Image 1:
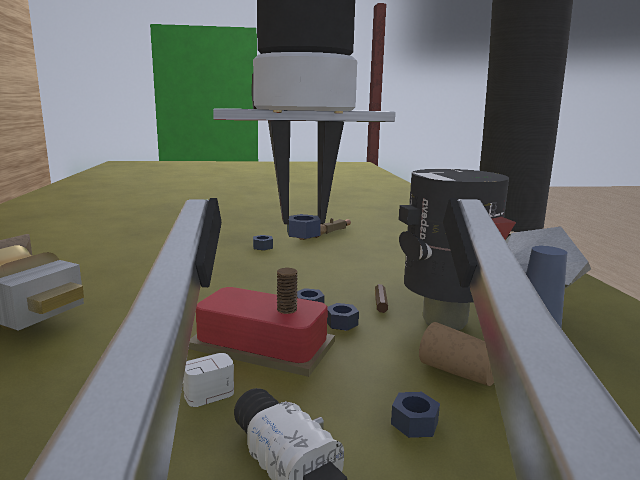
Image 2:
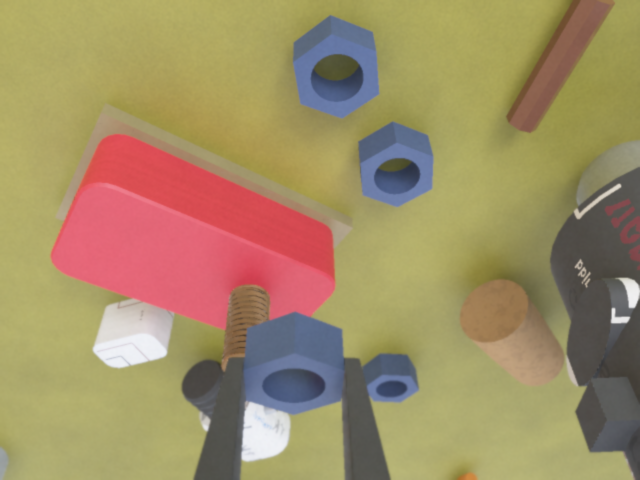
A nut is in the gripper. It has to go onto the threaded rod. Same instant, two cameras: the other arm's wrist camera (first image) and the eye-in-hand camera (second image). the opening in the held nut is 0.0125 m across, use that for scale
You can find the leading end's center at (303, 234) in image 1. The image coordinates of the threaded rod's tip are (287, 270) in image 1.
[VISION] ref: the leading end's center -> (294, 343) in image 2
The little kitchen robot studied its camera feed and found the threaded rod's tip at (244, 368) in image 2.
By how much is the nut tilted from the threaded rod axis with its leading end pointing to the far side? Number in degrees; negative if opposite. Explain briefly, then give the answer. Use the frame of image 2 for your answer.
If it were straight, the nut would be seen about 54° from end-on
It's seen about 54° from end-on
Its back end leans 54 - 54 = 0°
Answer: 0

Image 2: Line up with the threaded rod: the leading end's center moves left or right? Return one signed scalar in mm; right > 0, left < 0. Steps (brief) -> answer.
Leading end at (294, 343), threaded rod at (244, 368)
Gap along the axis ≈ 13.2 mm
Pushed straight on, it lands at (295, 295)
Its miss has a component of 47.1 px right
Scale that way ≈ 4.16 px/mm
Offset = 47.1 / 4.16 = 11.3 mm
Answer: -11.3

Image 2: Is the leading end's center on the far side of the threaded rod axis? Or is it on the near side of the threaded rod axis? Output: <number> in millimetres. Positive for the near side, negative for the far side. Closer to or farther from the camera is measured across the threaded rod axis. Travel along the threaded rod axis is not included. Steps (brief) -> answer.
Image 2: leading end at (294, 343), threaded rod at (244, 368)
Image 1: leading end at (303, 234), threaded rod at (287, 270)
Let g be the gap along the axis, d the offset away from image 2's camera, and s the offset to the right in image 2
s ≈ 11.3 mm
In image 2 it looks -5.6 mm out along the axis: 0.83 g + 0.55 d - 0.02 s = -5.6
In image 1 it looks 22.6 mm out along the axis: 0.94 g - 0.34 d + 0.02 s = 22.6
Solving: g = 13.1 mm, d = -29.6 mm
Answer: 29.6
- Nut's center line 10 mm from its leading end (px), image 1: (303, 218)
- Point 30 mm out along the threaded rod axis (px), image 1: (287, 218)
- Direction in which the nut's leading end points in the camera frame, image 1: [-0.02, 0.96, 0.26]
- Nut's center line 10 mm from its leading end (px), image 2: (294, 385)
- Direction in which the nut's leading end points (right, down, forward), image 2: [-0.02, -0.70, 0.71]
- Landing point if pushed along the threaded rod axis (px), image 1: (303, 254)

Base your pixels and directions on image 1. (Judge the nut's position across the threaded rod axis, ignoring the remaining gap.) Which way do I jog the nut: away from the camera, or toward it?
toward

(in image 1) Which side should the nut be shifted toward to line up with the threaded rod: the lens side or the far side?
the lens side

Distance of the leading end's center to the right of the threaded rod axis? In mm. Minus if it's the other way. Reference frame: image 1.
9.4
